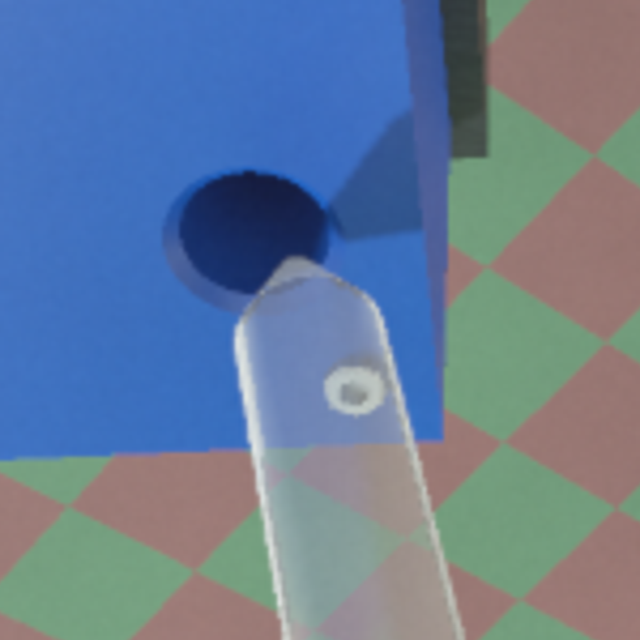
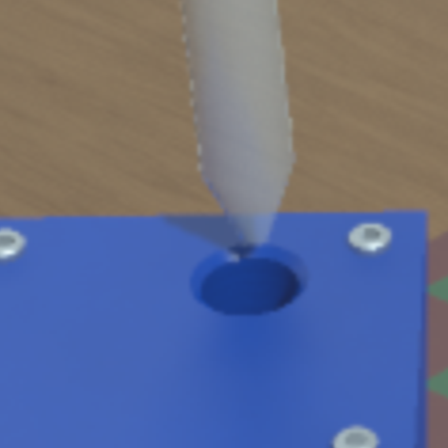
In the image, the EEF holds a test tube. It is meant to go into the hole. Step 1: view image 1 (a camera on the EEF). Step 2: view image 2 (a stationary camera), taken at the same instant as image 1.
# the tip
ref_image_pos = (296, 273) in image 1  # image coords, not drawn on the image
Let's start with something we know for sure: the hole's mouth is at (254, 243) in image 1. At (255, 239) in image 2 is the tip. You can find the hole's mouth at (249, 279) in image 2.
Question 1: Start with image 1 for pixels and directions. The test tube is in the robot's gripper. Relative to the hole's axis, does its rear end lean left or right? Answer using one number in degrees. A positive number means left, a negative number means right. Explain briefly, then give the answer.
Tip at (296, 273)
30 mm back along its center line: (355, 550)
If it were straight, that would be at (265, 596)
The difference has a component of 82.8 px right
At about 18.37 px/mm, that's 82.8 / 18.37 = 4.5 mm
Its rear end leans asin(4.5 / 30) = 9° that way, so its tip points left
Final answer: -9
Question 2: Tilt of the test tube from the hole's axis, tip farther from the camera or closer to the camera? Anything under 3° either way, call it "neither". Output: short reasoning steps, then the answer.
Tip at (296, 273)
30 mm back along its center line: (355, 550)
If it were straight, that would be at (265, 596)
The difference has a component of 48.2 px closer to the camera
At about 13.41 px/mm, that's 48.2 / 13.41 = 3.6 mm
Its rear end leans asin(3.6 / 30) = 7° that way, so its tip points farther from the camera
Final answer: farther
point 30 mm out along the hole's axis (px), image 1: (217, 558)
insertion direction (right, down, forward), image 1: [-0.03, -0.67, 0.74]
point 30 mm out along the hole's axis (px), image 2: (242, 29)
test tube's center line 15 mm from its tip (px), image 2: (240, 104)
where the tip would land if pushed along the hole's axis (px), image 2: (256, 262)
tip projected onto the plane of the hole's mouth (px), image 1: (298, 247)
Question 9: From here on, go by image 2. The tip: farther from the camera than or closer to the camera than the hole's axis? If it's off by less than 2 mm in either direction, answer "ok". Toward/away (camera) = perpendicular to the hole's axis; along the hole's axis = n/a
farther
